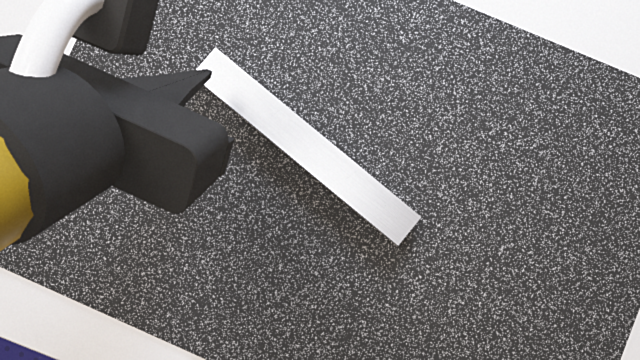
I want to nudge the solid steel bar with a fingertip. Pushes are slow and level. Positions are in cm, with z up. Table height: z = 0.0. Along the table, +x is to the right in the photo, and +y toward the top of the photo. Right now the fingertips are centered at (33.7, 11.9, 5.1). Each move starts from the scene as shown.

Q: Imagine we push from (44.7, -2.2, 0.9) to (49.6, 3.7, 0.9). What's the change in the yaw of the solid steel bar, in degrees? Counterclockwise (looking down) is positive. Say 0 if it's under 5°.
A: 19

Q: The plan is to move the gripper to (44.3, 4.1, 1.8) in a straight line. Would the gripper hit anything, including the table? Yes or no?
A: Yes

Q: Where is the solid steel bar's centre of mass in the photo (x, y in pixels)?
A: (305, 147)

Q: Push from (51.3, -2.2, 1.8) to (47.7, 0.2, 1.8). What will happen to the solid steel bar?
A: It slides along with almost no turn.

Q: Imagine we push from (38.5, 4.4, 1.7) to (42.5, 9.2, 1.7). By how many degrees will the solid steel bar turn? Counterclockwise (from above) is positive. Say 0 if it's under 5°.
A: -20
